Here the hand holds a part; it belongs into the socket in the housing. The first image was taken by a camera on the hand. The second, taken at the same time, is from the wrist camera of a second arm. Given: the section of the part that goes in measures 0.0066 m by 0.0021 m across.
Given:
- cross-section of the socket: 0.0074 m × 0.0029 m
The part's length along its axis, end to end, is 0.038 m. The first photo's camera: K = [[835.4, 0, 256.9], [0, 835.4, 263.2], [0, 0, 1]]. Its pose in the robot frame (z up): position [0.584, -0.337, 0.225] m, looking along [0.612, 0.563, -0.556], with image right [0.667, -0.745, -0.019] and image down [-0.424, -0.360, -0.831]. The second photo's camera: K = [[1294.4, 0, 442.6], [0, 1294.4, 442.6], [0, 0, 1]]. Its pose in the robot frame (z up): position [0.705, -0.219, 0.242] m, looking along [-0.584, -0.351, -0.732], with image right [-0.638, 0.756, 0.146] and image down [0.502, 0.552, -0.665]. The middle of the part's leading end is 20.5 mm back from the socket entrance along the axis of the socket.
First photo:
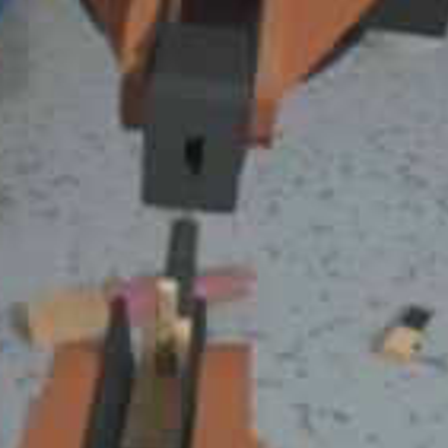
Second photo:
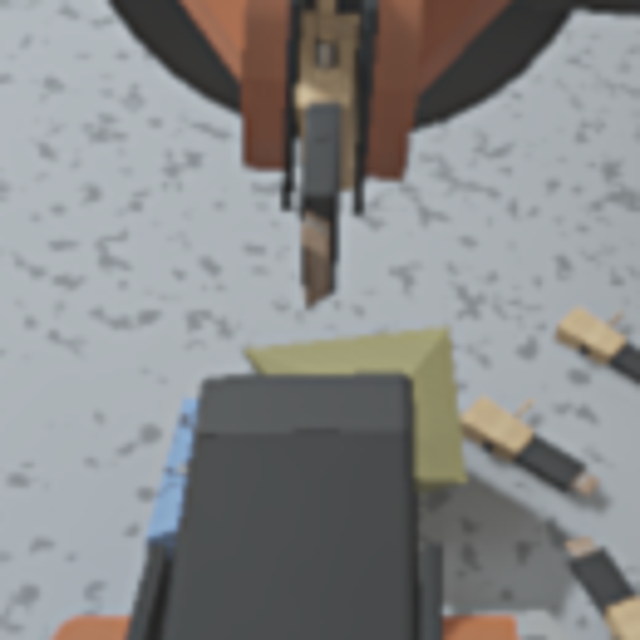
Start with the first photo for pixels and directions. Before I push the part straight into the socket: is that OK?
Not yet. Turn the part 2 degrees clockwise, as seen from its back end. Move the part 2.8 mm to the far side. Then push it straight in.
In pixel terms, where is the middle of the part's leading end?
(187, 229)
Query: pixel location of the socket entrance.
(192, 157)
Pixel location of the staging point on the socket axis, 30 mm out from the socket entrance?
(174, 296)
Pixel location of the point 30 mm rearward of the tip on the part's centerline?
(163, 419)
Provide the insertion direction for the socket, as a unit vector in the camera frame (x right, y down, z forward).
[0.01, -0.63, 0.77]
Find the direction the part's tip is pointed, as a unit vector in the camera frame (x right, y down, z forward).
[0.01, -0.63, 0.77]
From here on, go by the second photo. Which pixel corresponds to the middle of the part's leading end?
(315, 278)
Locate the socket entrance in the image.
(315, 476)
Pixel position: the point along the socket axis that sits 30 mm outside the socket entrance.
(328, 242)
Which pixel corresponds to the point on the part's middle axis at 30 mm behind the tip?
(328, 103)
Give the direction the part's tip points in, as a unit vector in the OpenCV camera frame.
[0.03, 0.67, -0.74]
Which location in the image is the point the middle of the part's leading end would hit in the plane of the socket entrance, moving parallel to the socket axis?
(304, 448)
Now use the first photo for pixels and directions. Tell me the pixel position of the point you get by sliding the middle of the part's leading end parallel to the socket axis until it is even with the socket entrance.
(198, 141)
